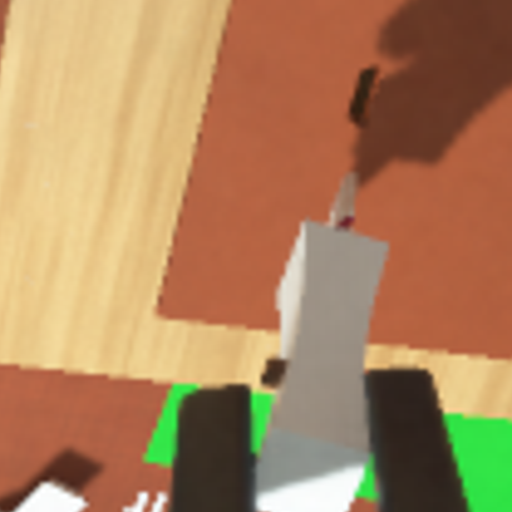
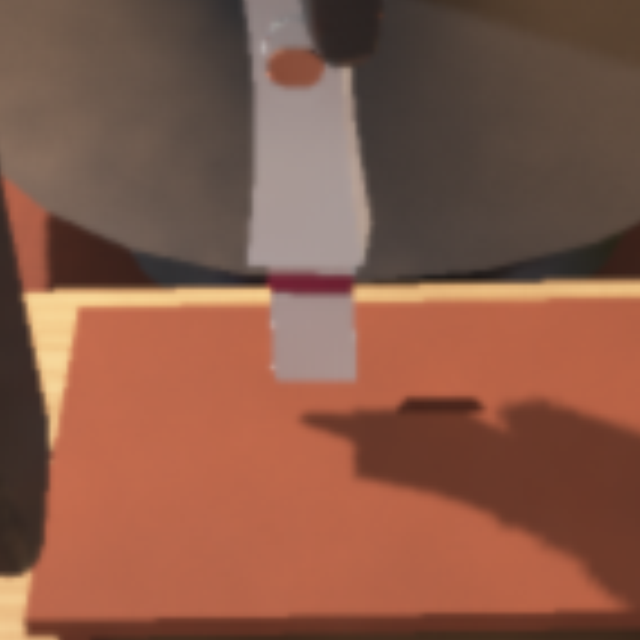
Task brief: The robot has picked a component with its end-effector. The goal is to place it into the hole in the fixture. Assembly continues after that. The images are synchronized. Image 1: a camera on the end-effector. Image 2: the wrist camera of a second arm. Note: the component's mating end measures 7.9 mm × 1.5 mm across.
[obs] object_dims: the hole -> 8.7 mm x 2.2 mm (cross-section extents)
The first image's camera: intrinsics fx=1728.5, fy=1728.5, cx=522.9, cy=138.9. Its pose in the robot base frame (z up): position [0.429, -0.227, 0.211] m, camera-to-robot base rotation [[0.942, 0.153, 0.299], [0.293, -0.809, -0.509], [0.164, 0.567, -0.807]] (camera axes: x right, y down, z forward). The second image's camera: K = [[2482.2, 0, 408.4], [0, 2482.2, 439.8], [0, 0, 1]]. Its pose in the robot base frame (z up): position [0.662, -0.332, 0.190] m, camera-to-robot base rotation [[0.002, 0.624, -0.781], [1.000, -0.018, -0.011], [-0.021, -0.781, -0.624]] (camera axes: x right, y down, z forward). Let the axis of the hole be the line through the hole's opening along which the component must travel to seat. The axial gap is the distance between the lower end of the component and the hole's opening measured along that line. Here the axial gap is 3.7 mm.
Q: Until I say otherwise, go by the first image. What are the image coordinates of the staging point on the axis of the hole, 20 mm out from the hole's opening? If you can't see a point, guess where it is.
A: (380, 197)

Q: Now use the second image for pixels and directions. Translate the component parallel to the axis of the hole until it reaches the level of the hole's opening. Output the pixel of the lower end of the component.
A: (317, 407)

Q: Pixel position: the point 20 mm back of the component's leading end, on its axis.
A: (307, 186)

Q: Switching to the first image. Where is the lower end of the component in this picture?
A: (343, 195)

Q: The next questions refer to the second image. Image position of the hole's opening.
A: (441, 404)

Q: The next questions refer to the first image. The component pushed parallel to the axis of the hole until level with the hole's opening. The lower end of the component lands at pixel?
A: (340, 177)

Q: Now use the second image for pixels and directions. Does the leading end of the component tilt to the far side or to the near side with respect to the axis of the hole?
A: near side

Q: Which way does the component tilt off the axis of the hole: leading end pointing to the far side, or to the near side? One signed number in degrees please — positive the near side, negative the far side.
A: 9

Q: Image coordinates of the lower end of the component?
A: (316, 377)

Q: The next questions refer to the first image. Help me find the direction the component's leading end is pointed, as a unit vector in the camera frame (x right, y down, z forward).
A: [-0.01, -0.54, 0.84]

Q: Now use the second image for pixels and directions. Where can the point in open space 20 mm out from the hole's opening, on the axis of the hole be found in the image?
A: (438, 232)

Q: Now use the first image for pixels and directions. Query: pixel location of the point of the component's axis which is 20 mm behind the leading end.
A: (329, 299)

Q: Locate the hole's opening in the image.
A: (363, 95)

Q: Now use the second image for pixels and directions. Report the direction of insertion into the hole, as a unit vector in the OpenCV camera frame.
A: [0.02, 0.78, 0.62]

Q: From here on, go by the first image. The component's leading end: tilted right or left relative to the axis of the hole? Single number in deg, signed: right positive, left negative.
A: 8

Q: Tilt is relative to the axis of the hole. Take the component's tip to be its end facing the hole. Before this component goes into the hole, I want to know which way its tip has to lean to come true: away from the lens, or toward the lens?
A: Toward the lens

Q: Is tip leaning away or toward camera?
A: away
